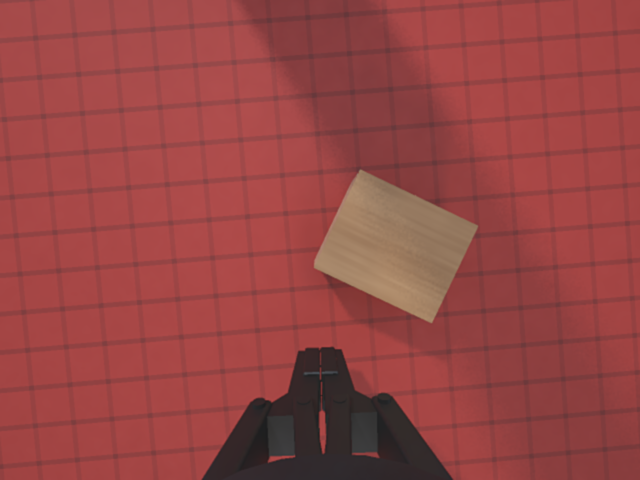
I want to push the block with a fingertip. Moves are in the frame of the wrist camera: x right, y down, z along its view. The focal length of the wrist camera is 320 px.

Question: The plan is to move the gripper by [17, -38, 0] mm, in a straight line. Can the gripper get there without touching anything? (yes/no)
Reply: no

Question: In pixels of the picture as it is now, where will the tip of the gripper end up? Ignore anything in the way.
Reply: [356, 285]

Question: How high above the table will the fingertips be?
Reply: 23 mm
